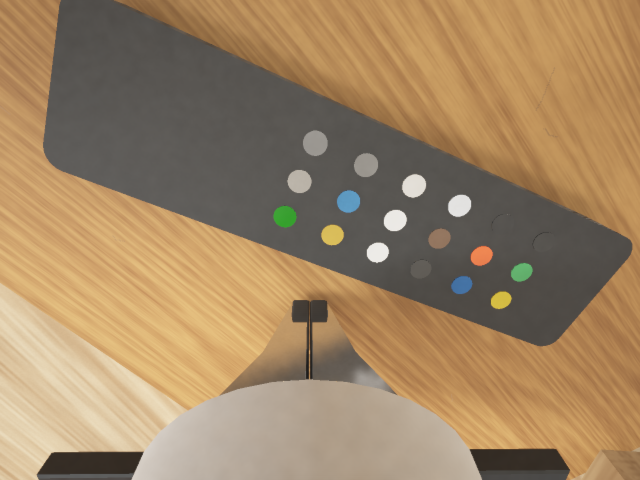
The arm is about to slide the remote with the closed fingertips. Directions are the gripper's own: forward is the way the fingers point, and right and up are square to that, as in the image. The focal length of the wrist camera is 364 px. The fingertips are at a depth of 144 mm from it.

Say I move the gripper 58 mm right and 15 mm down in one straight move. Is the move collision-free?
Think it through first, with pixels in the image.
Path of the gripper's tip: (309, 319) to (450, 348)
Height above the table: 6 mm to 6 mm
Nothing is in the way.
Answer: Yes

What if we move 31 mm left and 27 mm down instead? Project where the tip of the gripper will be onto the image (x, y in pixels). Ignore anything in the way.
(236, 371)

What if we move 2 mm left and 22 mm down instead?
(305, 362)

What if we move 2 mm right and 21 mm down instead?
(313, 359)
